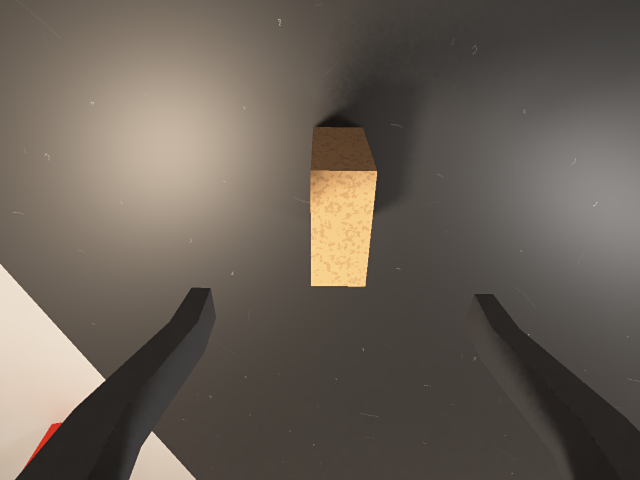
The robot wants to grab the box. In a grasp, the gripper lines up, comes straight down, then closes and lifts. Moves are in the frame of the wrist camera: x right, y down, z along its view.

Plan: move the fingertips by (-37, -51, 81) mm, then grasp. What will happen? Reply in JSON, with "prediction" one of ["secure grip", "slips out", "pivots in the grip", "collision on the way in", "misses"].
{"prediction": "collision on the way in"}

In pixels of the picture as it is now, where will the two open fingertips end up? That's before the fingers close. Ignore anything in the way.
(189, 189) and (346, 193)

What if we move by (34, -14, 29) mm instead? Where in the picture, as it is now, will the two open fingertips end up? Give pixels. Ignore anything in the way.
(312, 259) and (519, 264)

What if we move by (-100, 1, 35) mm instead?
(11, 291) and (213, 295)
